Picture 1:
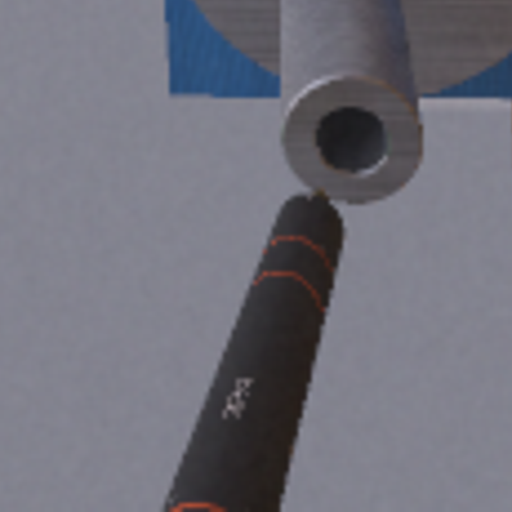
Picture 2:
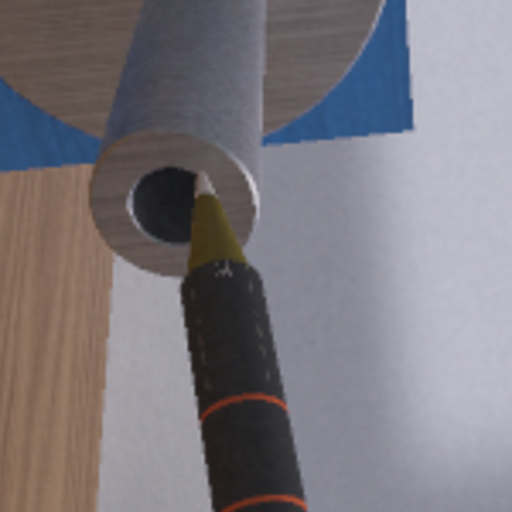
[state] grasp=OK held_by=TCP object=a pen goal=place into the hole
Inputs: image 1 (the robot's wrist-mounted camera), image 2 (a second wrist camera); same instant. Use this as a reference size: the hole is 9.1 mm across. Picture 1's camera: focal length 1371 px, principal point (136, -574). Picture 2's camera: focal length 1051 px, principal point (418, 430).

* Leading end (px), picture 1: (322, 190)
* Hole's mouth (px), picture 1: (351, 141)
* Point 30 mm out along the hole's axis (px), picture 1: (367, 327)
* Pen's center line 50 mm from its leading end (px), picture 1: (269, 360)
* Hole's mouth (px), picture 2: (174, 207)
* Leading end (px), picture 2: (201, 174)
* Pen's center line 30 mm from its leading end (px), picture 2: (244, 420)
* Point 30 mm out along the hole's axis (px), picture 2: (148, 374)
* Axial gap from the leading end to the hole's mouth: 3 mm
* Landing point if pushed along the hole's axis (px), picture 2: (203, 162)
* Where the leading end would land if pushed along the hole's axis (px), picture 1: (321, 176)
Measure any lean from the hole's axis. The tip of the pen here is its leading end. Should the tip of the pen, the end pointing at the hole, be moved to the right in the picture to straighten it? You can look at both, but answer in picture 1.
No
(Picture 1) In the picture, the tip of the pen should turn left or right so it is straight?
left
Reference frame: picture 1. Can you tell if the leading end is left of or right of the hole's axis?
Left
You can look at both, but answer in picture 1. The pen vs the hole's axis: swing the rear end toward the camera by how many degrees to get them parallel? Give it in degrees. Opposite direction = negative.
-21
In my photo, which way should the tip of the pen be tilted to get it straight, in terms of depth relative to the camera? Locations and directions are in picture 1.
Toward the camera
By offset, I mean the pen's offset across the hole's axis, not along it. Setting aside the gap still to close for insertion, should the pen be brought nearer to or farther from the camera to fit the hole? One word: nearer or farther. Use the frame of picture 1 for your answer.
nearer
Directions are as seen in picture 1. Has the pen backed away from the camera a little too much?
Yes
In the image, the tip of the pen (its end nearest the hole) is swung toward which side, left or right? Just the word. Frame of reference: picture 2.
left
